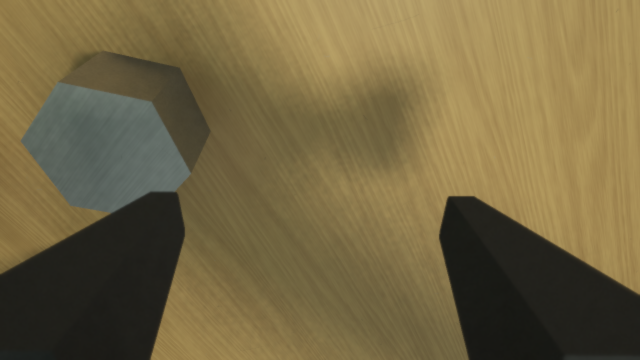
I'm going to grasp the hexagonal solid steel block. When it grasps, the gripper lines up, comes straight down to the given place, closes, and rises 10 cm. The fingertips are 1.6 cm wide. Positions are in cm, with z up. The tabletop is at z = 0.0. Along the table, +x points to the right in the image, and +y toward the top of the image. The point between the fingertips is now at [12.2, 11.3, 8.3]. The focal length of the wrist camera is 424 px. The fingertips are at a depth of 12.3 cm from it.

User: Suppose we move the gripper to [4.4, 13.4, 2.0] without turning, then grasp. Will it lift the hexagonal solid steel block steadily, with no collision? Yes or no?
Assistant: No

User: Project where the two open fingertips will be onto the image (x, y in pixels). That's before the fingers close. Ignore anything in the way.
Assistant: [13, 69] and [211, 73]

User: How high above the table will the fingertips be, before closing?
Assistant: 2.0 cm

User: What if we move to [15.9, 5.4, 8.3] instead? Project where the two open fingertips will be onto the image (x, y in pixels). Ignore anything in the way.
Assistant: [311, 339] and [517, 341]

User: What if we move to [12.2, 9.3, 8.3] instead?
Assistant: [193, 263] and [433, 265]

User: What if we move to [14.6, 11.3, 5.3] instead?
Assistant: [272, 160] and [489, 163]
